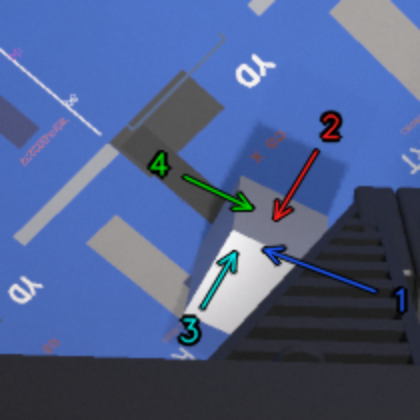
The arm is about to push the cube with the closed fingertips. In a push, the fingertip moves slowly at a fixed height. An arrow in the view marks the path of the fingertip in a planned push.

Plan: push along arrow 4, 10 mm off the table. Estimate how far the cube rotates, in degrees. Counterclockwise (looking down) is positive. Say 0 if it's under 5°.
-40

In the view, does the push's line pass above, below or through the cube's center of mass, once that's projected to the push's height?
Above it

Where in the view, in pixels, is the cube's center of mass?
(259, 262)

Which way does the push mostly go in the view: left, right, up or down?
right
